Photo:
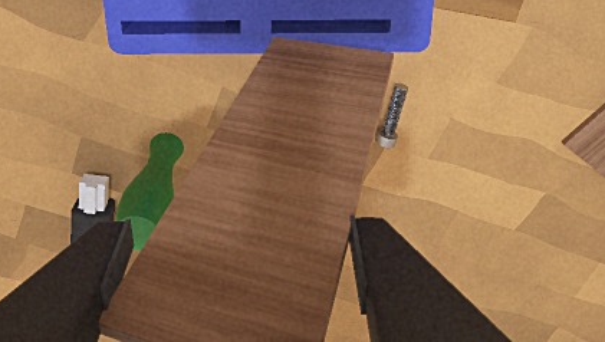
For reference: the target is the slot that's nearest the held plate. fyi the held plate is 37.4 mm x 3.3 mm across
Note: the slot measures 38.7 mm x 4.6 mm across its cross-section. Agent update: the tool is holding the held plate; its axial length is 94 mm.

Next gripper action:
Tilt the held plate's back end 20 deg right and 5 deg toward the camera, pivoting on its tip. Shift the held plate 1.2 mm right and 2.9 mm toward the camera. Then push it straight in.
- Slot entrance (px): (330, 26)
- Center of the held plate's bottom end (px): (331, 48)
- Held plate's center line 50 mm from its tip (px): (280, 166)
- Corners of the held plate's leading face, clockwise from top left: (274, 36), (393, 52), (393, 62), (274, 45)
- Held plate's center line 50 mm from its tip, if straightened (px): (352, 143)
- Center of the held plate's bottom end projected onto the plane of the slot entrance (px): (328, 35)
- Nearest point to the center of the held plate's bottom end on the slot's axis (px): (333, 39)
